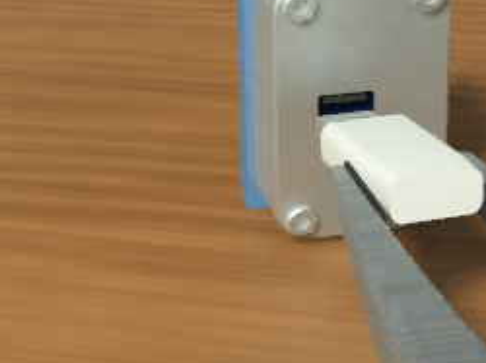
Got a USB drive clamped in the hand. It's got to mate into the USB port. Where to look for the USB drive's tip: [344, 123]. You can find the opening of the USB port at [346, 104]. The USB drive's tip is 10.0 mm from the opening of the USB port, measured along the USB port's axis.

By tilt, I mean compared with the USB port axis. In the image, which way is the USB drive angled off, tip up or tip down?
Tip down
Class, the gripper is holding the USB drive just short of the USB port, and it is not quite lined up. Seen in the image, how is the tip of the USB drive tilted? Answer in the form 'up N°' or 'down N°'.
down 5°
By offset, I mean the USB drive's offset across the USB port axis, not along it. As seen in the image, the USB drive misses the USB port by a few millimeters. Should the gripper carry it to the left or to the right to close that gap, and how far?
To the right, 3.2 mm
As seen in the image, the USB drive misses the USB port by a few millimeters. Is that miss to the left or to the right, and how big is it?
To the left, 3.2 mm
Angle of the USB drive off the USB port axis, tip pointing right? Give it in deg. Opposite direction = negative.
-4
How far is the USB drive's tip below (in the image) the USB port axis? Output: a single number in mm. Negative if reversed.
0.5
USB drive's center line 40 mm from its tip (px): [420, 183]
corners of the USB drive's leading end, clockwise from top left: [316, 116], [371, 109], [371, 130], [317, 137]
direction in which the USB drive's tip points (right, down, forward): [-0.28, -0.25, 0.93]
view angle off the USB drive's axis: 26°
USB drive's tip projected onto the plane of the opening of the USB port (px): [331, 107]
